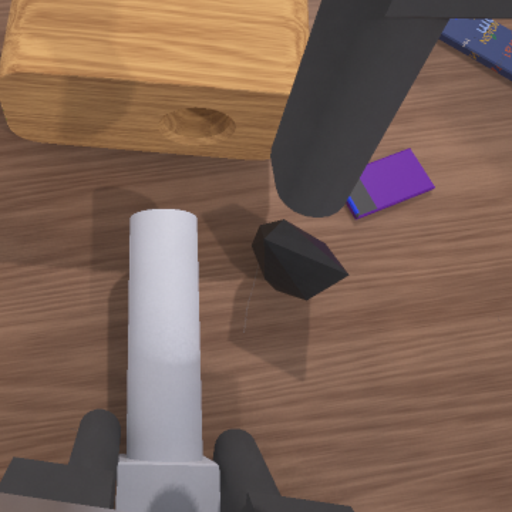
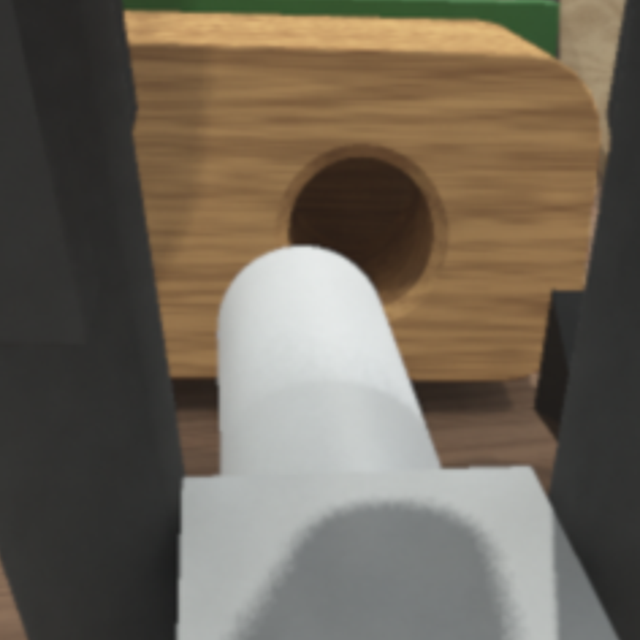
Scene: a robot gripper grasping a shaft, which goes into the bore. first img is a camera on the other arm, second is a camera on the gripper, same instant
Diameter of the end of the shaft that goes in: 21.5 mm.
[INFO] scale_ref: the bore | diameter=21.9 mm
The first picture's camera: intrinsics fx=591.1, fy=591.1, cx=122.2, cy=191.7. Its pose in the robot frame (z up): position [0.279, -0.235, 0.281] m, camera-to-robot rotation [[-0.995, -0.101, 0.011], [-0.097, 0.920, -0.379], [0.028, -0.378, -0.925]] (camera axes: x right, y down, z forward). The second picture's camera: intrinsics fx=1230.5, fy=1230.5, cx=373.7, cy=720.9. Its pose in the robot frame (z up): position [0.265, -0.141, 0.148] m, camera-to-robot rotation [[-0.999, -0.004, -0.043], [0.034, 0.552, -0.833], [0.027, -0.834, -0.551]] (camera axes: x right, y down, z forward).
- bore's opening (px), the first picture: (196, 127)
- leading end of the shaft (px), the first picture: (163, 219)
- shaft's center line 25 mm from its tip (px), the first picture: (163, 296)
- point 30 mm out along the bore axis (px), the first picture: (193, 211)
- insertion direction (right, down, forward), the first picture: [0.08, -0.92, 0.38]
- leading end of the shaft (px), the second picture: (301, 333)
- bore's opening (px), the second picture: (361, 239)
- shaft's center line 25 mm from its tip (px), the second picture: (316, 407)
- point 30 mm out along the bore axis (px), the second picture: (372, 292)
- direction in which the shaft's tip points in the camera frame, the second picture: [-0.11, -0.59, 0.80]
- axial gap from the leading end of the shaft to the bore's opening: 32 mm
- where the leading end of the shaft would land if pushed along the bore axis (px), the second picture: (300, 272)
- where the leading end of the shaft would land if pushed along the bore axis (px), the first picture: (168, 132)
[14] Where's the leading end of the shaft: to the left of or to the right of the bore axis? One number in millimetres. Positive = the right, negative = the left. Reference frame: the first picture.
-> -9
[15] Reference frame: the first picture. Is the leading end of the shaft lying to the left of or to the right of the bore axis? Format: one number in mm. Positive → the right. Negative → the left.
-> -9
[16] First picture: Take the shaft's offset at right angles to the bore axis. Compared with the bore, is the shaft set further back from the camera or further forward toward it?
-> Further back
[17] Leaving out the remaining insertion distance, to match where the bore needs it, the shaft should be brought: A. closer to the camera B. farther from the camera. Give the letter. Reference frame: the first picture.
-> A
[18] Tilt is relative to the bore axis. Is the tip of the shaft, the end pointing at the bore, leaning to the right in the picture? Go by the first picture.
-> No
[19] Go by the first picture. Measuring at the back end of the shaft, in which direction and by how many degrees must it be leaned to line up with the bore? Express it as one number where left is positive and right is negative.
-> +3°
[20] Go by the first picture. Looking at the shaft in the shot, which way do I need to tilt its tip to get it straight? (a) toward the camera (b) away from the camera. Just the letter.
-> b
